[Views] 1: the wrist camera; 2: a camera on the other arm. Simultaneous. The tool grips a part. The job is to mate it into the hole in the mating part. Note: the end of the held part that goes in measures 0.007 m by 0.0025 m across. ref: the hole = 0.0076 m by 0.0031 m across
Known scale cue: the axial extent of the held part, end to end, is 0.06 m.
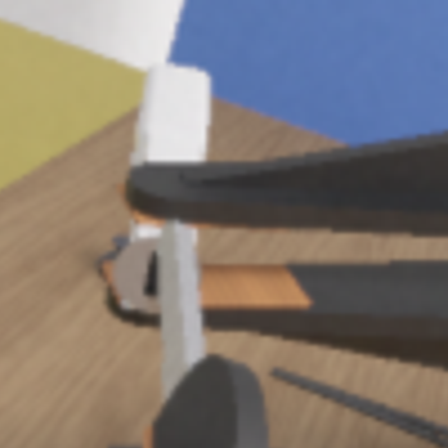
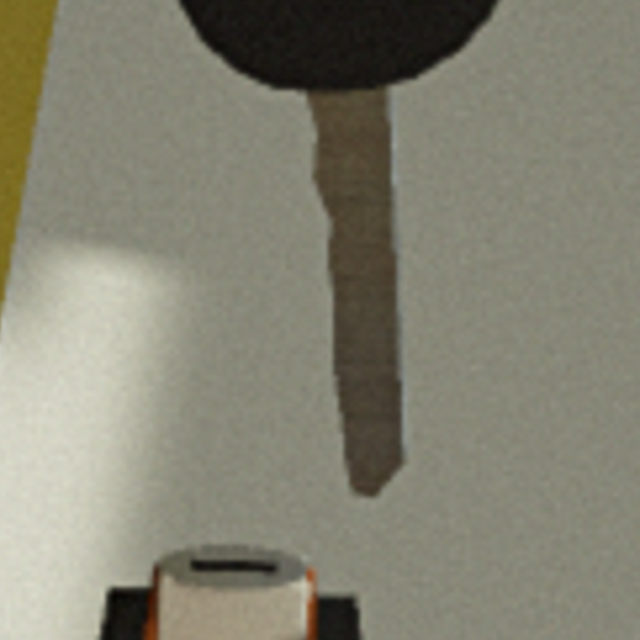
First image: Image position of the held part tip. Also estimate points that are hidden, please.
(170, 231)

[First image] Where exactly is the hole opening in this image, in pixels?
(157, 275)

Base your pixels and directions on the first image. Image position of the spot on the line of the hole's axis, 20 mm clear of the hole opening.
(150, 350)

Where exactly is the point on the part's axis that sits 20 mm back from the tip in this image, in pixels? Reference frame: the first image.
(177, 325)

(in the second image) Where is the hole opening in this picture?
(233, 566)

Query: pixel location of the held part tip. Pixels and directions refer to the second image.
(367, 490)

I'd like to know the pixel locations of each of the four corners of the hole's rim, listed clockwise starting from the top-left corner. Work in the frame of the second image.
(190, 559), (276, 563), (277, 573), (189, 570)

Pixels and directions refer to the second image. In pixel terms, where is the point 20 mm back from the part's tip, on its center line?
(355, 259)

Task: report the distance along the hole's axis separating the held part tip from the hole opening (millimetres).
7.3

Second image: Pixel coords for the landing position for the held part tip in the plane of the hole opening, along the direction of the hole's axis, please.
(362, 571)

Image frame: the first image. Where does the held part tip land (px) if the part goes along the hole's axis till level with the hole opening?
(171, 206)

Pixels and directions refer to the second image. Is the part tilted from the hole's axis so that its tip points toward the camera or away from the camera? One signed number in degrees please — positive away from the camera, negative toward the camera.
6

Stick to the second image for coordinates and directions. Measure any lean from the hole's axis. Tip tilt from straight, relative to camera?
6° away from the camera.

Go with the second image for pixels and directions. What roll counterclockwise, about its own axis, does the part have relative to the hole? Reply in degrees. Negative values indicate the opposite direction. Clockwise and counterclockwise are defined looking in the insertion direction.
-16

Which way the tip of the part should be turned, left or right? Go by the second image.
It should be turned to the left.

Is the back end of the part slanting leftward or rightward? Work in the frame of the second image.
It slants leftward.
